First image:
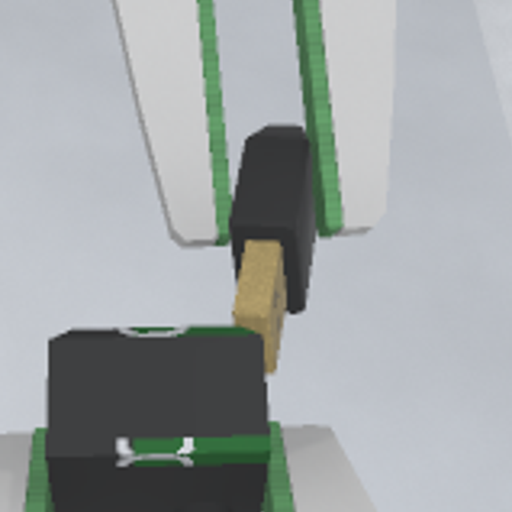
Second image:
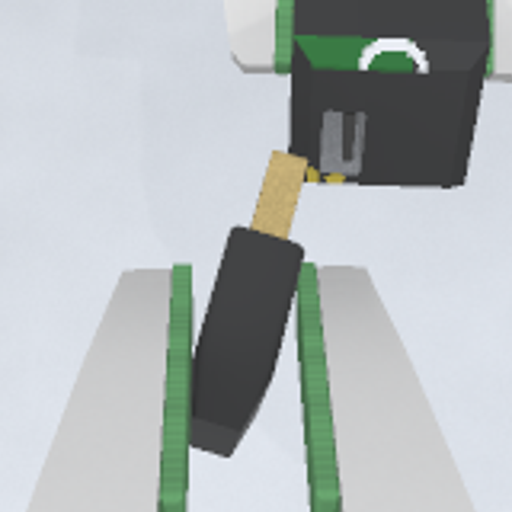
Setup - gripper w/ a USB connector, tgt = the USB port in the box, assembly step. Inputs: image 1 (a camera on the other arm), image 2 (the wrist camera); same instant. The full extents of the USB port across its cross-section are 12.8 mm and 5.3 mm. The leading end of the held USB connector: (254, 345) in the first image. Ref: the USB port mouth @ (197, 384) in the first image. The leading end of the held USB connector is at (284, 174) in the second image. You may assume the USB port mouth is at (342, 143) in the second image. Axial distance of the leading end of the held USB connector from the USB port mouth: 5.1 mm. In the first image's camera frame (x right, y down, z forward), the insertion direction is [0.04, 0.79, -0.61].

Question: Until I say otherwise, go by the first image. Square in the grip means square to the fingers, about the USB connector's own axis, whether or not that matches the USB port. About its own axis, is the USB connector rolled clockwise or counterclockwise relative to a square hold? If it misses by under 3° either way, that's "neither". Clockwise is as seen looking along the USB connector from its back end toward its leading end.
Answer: clockwise

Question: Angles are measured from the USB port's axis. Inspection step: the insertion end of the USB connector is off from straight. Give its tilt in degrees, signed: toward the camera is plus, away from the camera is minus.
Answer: 10°

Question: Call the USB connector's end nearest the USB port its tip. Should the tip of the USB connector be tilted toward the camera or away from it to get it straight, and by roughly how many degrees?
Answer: Away from the camera, 10°

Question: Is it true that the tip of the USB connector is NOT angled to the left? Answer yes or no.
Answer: no

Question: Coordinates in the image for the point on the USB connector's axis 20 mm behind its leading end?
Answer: (274, 224)

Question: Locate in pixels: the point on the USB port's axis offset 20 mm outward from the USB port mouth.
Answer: (191, 241)

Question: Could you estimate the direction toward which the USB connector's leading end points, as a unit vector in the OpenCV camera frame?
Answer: [-0.17, 0.67, -0.72]

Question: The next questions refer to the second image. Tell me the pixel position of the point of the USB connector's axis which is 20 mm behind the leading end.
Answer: (242, 325)

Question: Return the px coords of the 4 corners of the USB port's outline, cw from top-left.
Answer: (323, 110), (366, 112), (360, 174), (319, 172)

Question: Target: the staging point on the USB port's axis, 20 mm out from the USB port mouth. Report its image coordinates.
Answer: (342, 280)

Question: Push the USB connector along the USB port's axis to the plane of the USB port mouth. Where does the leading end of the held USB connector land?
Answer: (285, 141)

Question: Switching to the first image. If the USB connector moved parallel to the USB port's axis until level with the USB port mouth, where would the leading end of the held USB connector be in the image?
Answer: (256, 383)

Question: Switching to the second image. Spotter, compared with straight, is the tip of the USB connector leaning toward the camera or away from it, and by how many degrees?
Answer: Toward the camera, 9°

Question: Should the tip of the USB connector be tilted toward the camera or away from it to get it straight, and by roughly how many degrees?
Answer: Away from the camera, 9°
